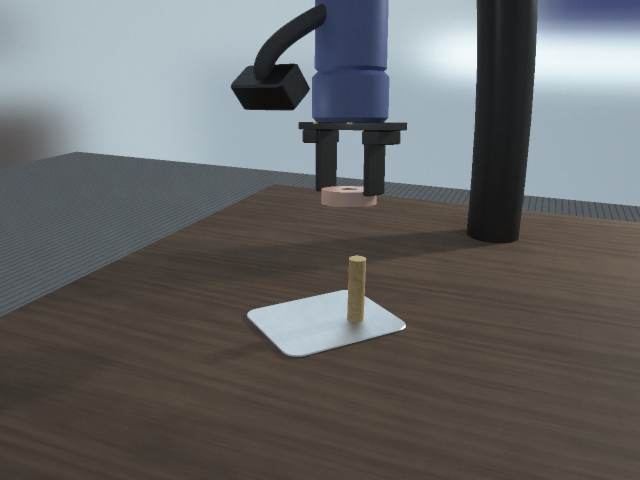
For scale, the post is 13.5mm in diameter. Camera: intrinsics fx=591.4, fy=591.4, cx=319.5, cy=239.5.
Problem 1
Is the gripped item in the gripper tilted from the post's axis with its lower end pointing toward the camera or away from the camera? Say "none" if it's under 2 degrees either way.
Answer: Toward

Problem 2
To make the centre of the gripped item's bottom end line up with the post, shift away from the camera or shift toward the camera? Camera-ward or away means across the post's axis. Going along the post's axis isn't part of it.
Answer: Toward
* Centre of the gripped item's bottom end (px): x=348, y=203
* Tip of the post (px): x=357, y=258
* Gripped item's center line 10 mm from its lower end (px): x=348, y=191
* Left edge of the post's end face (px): x=349, y=258
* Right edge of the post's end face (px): x=366, y=258
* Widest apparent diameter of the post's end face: 17 px
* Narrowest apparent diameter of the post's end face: 6 px
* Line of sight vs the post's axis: 70 degrees
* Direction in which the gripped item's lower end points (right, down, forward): [0.00, 0.98, 0.20]
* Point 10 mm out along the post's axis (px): x=358, y=246
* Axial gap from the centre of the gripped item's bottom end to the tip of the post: 3.7 cm
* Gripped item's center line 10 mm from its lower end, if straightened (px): x=349, y=191
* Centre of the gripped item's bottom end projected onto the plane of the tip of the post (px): x=347, y=246
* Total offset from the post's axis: 2.9 cm
